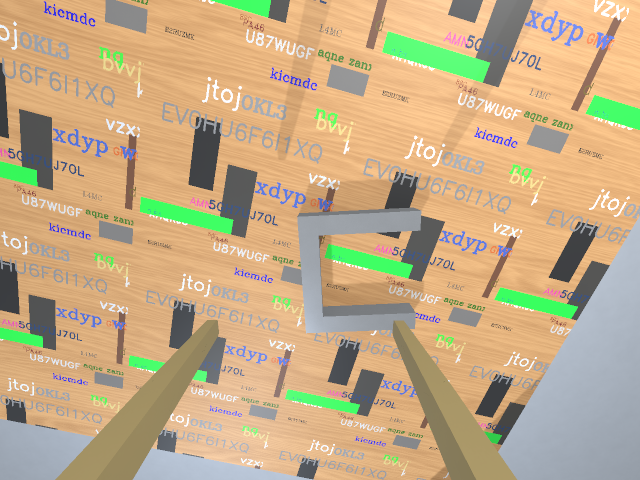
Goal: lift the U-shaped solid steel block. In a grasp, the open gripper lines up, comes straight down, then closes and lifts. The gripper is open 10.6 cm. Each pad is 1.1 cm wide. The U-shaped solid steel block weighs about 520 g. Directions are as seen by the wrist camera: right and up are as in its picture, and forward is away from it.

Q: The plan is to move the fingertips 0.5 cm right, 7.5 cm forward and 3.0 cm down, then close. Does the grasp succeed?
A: No.
